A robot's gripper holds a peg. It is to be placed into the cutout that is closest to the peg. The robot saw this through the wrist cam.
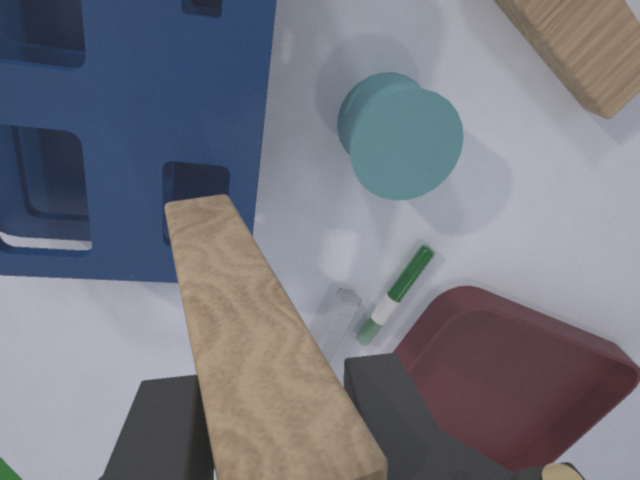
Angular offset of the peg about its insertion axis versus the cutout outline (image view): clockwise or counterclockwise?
counterclockwise
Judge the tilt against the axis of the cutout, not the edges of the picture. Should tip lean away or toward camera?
toward
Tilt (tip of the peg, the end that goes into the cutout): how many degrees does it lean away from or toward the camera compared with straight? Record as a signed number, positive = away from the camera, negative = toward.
9°
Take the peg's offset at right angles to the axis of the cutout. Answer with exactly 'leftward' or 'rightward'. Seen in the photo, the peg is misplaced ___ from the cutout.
rightward
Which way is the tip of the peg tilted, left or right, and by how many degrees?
Left, 10 degrees
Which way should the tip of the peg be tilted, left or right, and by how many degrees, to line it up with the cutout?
Right, 10 degrees
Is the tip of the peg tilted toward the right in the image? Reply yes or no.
no
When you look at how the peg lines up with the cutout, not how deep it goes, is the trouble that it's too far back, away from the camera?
Yes
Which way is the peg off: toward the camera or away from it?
Away from the camera, 1.4 mm.
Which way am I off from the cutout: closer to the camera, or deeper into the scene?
Deeper into the scene.
